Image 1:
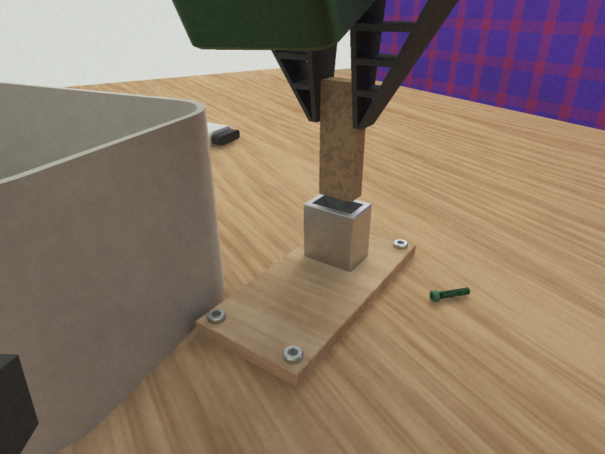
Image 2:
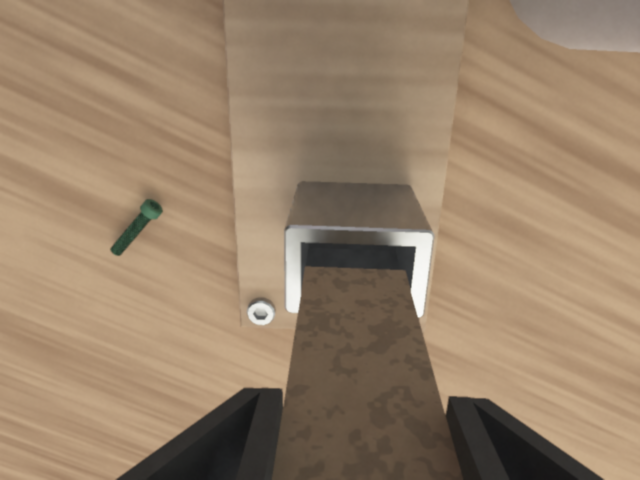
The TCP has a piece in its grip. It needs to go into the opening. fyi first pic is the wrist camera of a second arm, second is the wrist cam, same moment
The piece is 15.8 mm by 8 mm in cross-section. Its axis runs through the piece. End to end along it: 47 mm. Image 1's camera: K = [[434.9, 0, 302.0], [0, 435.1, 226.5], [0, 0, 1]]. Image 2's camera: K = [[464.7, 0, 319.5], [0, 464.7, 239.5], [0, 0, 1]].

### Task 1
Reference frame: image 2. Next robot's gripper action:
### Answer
It's lined up and straight, so push it straight in.
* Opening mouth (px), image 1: [337, 203]
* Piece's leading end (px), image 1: [340, 195]
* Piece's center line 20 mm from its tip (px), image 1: [341, 149]
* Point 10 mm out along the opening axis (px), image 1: [338, 181]
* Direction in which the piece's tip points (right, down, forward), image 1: [0.00, 0.89, 0.46]
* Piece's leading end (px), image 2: [353, 289]
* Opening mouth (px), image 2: [356, 274]
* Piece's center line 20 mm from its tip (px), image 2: [357, 370]
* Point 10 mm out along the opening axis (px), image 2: [358, 305]
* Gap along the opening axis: 4 mm
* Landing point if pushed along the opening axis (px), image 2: [353, 278]
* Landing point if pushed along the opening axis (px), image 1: [339, 203]
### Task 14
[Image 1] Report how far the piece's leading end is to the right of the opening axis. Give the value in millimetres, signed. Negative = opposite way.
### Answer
1
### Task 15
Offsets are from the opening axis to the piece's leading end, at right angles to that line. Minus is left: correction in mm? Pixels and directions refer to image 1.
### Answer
-1 mm
